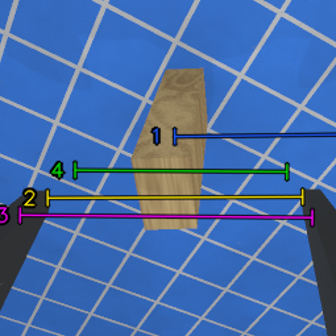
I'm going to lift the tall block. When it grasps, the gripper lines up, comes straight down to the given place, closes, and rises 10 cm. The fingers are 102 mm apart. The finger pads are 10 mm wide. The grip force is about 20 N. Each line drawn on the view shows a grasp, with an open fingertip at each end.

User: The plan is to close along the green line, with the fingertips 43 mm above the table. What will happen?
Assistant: It's held firmly, and lifts cleanly.
